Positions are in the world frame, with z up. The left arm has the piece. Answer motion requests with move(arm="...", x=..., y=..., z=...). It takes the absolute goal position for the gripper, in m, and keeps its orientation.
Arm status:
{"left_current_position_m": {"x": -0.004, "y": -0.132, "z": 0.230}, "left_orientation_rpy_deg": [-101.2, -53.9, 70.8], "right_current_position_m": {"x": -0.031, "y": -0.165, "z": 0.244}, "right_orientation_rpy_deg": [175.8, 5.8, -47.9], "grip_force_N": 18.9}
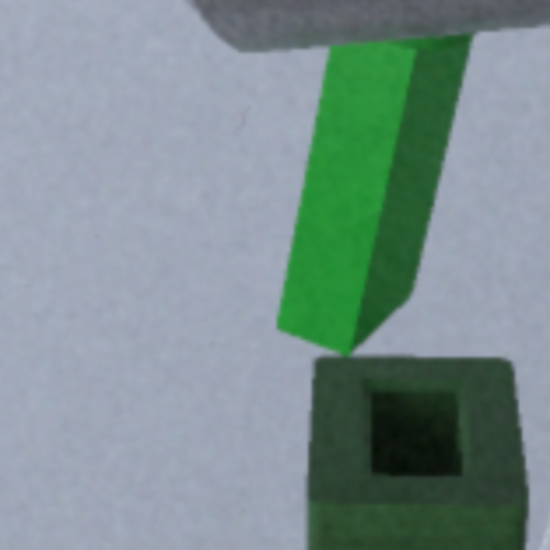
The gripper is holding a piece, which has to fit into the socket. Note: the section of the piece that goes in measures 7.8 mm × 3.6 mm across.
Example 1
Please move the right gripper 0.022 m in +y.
move(arm="right", x=-0.031, y=-0.143, z=0.244)
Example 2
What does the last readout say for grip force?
18.9 N
